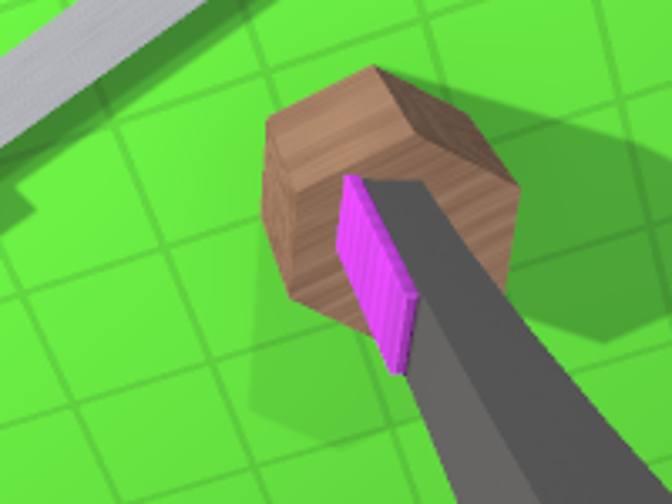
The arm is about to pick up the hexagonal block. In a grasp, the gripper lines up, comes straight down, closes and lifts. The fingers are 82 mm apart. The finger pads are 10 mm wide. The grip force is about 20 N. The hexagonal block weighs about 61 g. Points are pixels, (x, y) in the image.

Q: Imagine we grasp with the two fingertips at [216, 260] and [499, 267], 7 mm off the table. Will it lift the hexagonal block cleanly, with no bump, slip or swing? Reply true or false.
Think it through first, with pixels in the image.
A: Way in: clear.
The fingers overlap it by 30 mm from their tips.
They only catch its edge, so the first finger pushes it aside.
Answer: false
